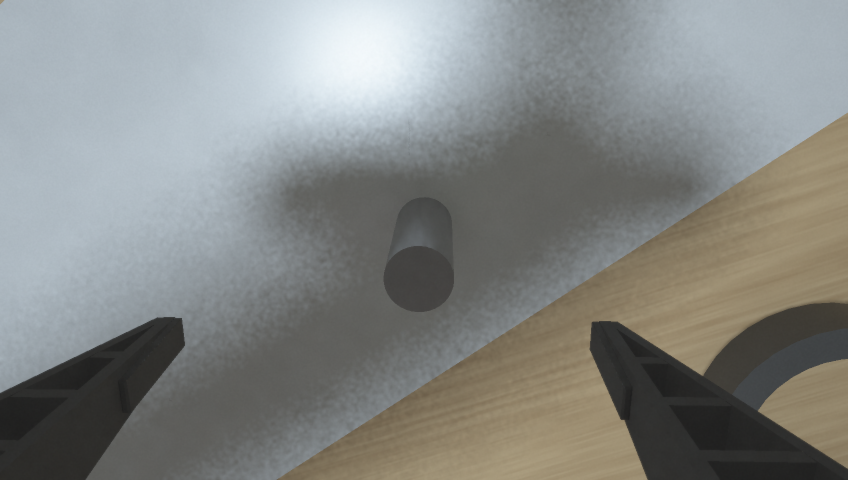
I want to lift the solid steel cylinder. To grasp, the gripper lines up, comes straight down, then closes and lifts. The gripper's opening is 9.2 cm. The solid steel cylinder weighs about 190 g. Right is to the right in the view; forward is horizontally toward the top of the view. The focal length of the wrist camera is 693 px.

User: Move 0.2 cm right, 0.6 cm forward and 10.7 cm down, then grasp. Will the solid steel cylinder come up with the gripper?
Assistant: No

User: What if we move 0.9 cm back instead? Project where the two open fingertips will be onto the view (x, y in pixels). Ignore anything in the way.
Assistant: (187, 366) and (586, 370)

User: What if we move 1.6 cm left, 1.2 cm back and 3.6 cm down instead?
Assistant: (179, 315) and (504, 318)

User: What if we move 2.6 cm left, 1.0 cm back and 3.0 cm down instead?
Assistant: (135, 317) and (469, 320)

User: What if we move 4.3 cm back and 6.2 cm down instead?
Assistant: (264, 368) and (542, 371)
